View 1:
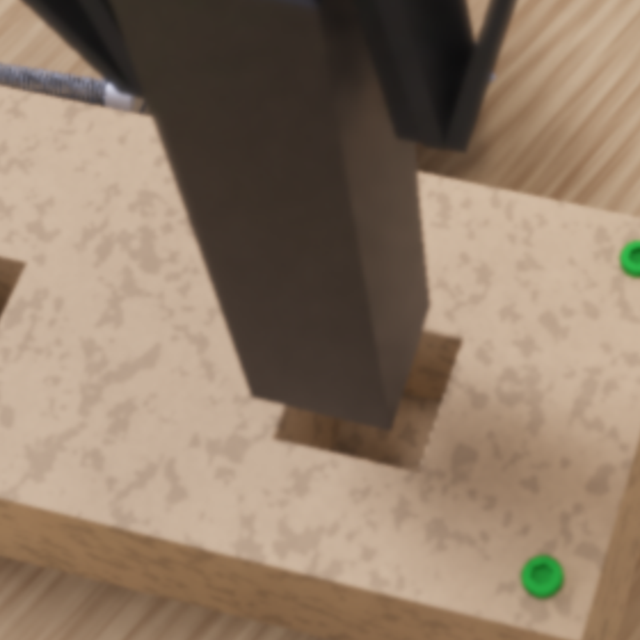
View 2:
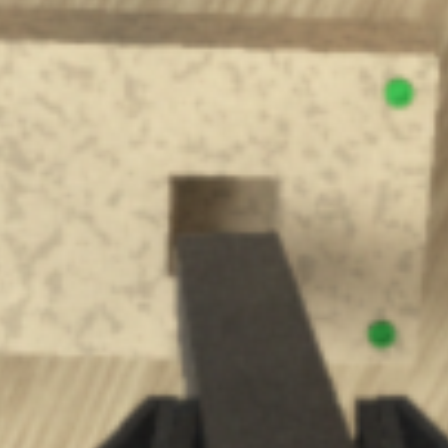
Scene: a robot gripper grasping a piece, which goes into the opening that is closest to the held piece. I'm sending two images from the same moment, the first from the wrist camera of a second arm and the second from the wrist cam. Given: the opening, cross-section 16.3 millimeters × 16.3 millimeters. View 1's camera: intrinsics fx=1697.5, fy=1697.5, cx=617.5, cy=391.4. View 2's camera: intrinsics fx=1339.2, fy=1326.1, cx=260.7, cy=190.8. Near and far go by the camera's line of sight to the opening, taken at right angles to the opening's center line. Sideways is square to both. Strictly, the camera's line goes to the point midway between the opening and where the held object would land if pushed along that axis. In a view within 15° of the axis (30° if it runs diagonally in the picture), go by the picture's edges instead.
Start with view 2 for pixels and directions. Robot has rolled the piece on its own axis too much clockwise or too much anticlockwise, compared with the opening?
anticlockwise
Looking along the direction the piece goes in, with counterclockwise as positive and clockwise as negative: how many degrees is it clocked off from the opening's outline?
2°
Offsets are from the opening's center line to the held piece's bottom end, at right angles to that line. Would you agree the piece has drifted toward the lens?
No
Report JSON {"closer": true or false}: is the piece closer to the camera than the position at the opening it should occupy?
{"closer": false}
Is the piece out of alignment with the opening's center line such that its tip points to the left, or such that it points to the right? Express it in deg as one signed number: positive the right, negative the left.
-7
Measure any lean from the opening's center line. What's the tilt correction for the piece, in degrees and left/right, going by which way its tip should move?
7° right
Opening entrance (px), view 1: (369, 387)
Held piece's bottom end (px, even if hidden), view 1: (342, 353)
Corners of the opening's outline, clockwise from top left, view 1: (324, 307), (463, 338), (417, 471), (273, 438)
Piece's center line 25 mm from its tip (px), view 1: (316, 231)
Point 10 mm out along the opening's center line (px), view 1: (351, 346)
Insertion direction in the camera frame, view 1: [0.05, 0.43, 0.90]
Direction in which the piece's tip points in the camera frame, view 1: [-0.06, 0.40, 0.91]
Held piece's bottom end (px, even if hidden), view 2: (226, 279)
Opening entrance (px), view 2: (224, 228)
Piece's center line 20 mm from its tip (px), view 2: (240, 339)
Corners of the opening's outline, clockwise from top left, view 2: (170, 175), (281, 178), (276, 280), (168, 276)
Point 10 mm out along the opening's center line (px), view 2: (222, 252)
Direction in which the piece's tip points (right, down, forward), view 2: [-0.11, -0.32, 0.94]
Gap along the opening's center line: 13.6 mm
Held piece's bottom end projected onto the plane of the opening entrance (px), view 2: (228, 244)
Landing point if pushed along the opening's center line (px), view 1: (368, 410)
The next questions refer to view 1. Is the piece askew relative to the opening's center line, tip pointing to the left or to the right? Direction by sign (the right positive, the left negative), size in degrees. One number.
-5
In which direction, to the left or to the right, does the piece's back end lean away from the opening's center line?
Right
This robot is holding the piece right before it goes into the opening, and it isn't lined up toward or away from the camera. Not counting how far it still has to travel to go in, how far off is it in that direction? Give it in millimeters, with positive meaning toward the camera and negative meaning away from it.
+2.4 mm
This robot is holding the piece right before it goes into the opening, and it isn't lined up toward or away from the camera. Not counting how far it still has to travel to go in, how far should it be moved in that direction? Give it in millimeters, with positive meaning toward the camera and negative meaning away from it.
-2.4 mm
